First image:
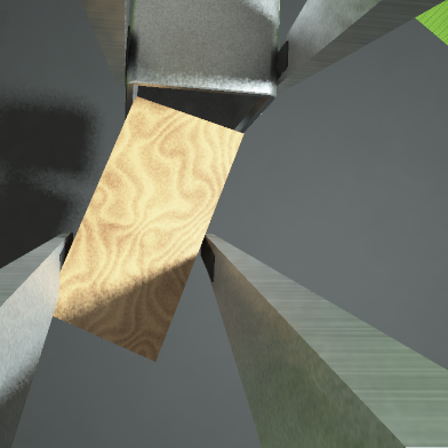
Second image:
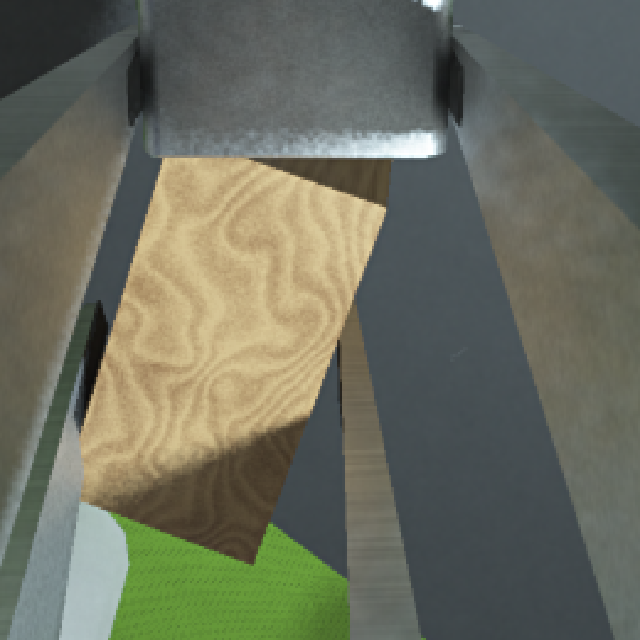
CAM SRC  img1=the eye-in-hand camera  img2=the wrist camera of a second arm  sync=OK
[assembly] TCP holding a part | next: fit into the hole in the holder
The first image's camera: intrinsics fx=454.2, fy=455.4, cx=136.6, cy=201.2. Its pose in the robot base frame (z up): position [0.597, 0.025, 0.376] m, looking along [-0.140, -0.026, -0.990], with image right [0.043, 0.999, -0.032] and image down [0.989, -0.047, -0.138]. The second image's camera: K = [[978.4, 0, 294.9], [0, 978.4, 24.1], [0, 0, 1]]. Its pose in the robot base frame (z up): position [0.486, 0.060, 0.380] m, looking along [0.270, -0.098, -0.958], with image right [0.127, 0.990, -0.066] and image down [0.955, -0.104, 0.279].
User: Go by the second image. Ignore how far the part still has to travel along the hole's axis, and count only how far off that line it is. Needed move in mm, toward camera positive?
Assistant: 3.0 mm

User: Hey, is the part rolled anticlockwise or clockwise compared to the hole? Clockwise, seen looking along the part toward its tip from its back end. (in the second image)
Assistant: anticlockwise

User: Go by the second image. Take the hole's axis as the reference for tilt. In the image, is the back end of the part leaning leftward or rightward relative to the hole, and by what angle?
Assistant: Leftward, 17.6°

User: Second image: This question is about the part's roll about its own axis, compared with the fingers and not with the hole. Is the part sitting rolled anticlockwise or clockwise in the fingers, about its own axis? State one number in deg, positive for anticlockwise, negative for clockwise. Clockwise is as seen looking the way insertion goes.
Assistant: 5.9

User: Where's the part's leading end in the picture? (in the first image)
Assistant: (188, 134)

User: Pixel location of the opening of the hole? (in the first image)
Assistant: (191, 114)

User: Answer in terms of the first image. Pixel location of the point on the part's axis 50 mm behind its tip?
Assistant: (135, 264)

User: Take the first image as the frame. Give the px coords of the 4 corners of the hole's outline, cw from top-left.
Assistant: (137, 87), (263, 98), (232, 135), (134, 126)

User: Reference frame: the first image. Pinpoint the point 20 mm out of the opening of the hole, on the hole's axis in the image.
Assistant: (187, 169)

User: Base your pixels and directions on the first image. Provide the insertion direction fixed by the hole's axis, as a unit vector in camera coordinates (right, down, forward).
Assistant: [0.08, -0.99, 0.14]

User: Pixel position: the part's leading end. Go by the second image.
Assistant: (294, 132)

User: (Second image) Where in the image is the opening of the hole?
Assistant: (295, 104)

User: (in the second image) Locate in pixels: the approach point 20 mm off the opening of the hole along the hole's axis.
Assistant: (295, 208)

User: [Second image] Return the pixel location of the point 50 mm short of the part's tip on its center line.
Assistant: (215, 362)

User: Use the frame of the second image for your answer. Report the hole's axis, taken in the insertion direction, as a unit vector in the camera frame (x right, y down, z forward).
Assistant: [0.00, -0.96, -0.27]

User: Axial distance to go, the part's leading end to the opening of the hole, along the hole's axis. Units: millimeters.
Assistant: 6.4 mm

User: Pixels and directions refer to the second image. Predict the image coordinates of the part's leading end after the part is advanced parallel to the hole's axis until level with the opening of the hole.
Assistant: (293, 98)

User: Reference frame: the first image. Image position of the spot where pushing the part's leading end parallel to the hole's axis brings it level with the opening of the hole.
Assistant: (189, 116)

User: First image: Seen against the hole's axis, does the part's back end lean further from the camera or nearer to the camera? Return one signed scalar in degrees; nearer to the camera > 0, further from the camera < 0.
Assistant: 2.3
